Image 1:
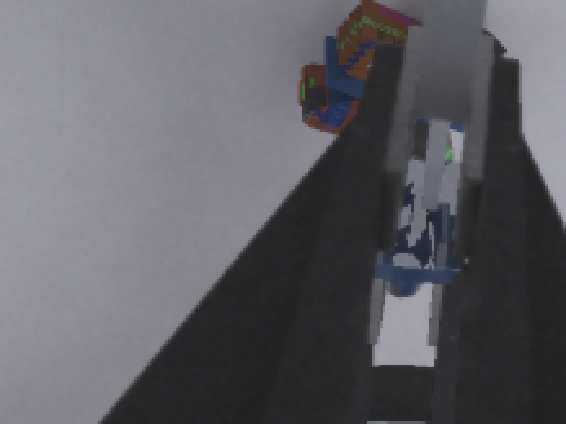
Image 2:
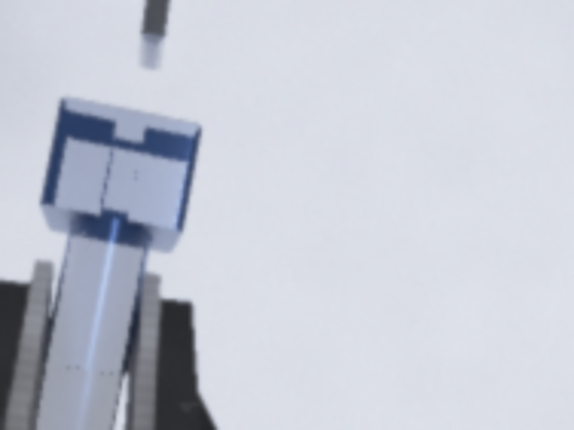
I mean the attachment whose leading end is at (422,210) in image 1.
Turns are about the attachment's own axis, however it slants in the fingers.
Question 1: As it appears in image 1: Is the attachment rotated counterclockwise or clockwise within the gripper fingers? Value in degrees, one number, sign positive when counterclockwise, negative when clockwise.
-0.9
